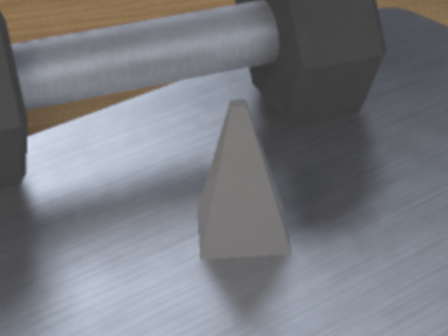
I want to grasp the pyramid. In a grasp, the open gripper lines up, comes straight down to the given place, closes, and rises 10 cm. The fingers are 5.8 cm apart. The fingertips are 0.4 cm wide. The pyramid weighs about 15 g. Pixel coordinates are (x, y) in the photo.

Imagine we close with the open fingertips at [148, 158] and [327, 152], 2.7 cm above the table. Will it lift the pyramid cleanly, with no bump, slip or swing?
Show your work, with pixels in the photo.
Way in: clear.
The fingers overlap it by 2.1 cm from their tips.
Width at the pads: 1.4 cm
Once gripped, the pads press on it about 15° from head-on.
Weight: about 15 g
Center of mass: [241, 195], 0.3 cm horizontally from the middle of where it's gripped
The pads can hold that.
Answer: Yes.
